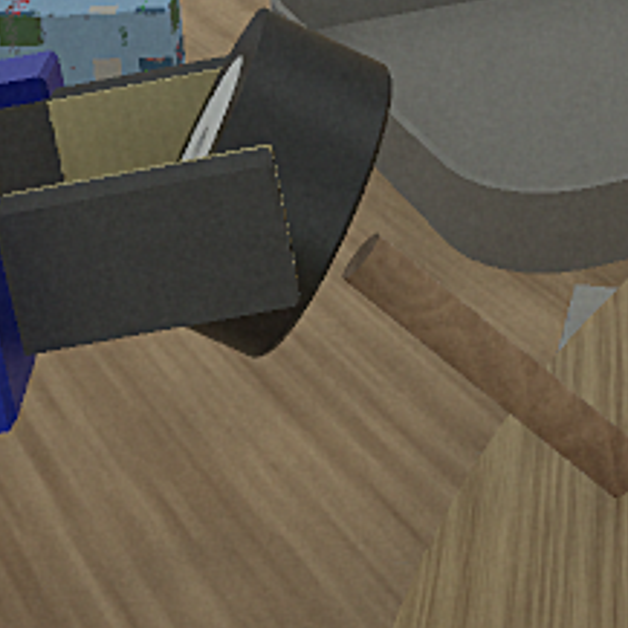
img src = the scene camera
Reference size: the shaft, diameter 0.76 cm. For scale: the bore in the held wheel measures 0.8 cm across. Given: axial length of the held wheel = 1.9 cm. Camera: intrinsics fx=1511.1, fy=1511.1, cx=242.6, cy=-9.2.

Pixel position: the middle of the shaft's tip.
(360, 256)
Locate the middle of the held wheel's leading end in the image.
(321, 210)
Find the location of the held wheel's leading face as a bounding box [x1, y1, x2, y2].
[253, 66, 394, 360]
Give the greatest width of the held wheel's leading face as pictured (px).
322 px
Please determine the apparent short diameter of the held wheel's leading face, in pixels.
61 px
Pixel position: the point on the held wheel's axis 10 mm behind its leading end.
(255, 179)
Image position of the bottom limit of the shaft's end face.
(342, 278)
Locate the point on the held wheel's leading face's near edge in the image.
(349, 230)
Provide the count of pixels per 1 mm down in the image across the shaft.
7.6
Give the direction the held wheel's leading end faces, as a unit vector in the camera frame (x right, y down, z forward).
[0.90, 0.43, 0.08]
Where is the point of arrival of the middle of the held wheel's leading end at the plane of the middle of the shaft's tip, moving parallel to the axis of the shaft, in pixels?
(362, 243)
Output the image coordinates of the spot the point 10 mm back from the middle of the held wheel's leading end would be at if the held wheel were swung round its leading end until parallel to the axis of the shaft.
(264, 163)
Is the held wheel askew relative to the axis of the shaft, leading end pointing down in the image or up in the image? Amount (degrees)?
up, 14 degrees
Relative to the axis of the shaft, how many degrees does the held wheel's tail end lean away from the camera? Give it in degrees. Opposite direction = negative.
-1
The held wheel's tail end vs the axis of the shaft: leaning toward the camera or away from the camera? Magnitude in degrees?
toward, 1 degree
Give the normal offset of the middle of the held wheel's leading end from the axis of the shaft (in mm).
4.5 mm
